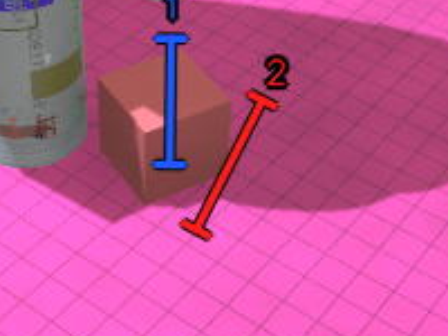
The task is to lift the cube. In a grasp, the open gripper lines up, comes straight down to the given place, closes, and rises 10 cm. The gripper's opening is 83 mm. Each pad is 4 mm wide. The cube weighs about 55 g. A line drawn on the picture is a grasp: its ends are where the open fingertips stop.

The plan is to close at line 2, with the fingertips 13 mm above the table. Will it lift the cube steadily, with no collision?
No.
